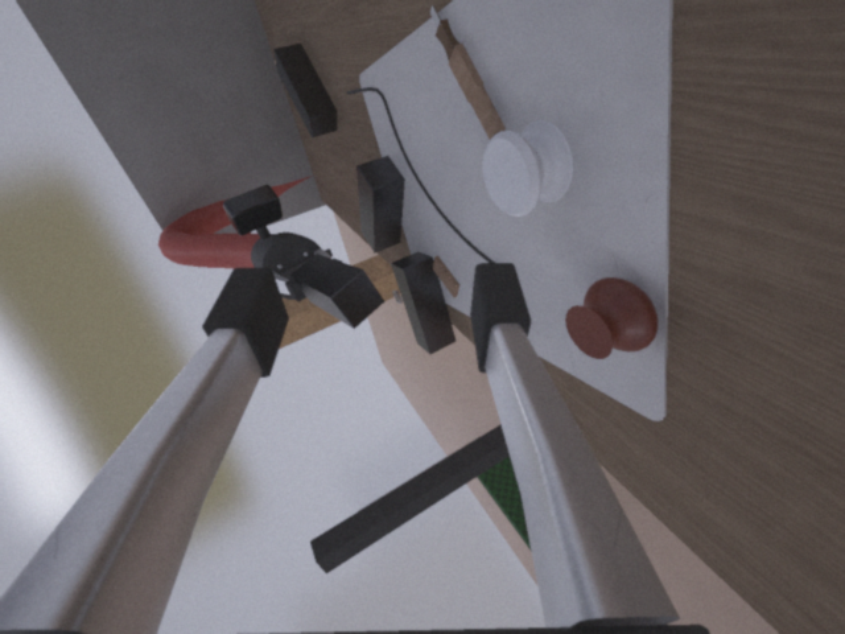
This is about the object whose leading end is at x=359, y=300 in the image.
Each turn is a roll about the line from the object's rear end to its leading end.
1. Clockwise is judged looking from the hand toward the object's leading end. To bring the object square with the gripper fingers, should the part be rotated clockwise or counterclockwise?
Counterclockwise
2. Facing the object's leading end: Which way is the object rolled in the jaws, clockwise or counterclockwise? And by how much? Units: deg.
12.2 degrees counterclockwise
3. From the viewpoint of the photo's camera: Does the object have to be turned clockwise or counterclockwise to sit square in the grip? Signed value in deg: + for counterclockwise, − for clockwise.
-12.2
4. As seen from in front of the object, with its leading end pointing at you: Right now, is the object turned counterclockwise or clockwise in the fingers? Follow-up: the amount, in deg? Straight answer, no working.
12.2 degrees counterclockwise
